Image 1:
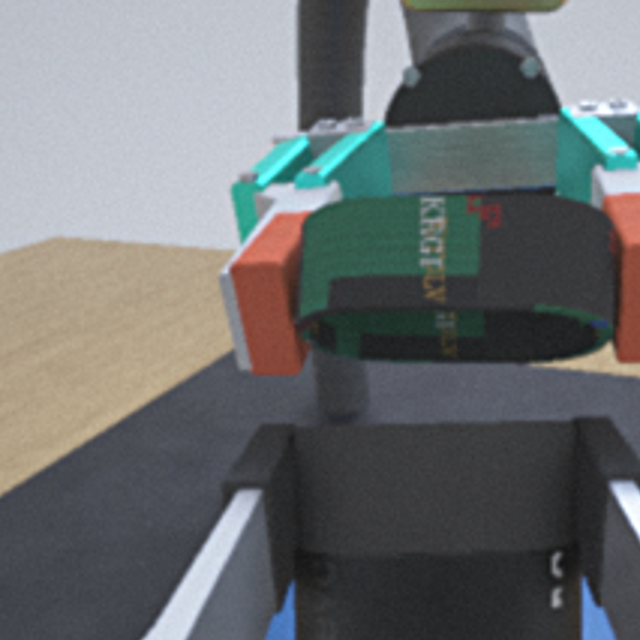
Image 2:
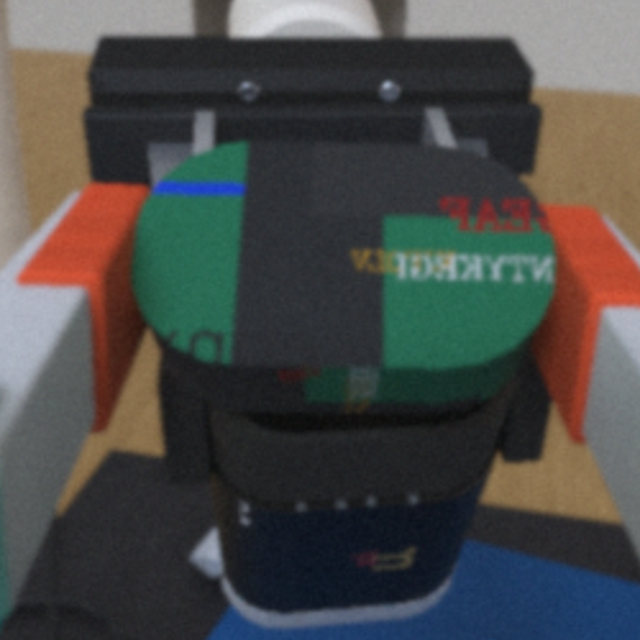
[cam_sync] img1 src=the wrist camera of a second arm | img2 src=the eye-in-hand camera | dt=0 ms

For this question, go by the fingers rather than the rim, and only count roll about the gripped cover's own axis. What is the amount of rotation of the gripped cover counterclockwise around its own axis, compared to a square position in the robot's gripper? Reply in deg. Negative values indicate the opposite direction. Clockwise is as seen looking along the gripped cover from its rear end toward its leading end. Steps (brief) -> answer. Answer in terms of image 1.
Across its leading end, its midline runs from (299, 337) to (612, 339)
Square in the fingers, that would run from (299, 337) to (612, 339)
So it's rolled about 0°
Answer: 0
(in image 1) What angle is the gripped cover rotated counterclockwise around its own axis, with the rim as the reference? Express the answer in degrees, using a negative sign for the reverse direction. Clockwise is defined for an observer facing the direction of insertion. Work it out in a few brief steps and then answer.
Across its leading end, its midline runs from (299, 337) to (612, 339)
Matched to the rim, that would run from (296, 333) to (609, 344)
So it's rolled about 5° clockwise
Answer: -5
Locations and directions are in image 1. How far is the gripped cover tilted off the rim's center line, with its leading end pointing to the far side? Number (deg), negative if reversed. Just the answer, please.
-10
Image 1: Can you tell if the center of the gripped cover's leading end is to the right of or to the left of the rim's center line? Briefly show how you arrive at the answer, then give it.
Leading end at (452, 338), rim at (433, 423)
Gap along the axis ≈ 14.6 mm
Pushed straight on, it lands at (454, 423)
Its miss has a component of 20.6 px right
Scale that way ≈ 5.72 px/mm
Offset = 20.6 / 5.72 = 3.6 mm
Answer: Right
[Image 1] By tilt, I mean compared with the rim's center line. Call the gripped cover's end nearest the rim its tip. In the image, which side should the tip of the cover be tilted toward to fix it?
Right
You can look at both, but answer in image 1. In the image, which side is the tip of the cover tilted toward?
Left
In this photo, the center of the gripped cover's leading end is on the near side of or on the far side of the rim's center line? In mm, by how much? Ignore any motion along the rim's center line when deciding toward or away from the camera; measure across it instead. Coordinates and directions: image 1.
0.6 mm to the near side
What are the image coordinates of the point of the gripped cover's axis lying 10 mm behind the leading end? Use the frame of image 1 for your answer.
(454, 282)
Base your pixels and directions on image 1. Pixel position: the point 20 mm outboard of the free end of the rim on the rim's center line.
(430, 308)
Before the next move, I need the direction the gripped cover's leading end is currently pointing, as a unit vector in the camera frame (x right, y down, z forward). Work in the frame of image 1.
[-0.04, 0.99, -0.09]
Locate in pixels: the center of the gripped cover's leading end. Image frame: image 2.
(345, 305)
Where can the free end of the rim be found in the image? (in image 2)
(363, 361)
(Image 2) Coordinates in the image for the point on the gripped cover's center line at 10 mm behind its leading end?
(345, 274)
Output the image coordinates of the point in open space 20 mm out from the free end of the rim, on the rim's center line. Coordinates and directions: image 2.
(373, 285)
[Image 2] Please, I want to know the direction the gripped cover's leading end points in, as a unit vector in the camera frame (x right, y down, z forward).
[-0.06, 0.48, 0.87]
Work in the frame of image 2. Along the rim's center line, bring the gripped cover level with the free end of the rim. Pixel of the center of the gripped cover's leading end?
(340, 359)
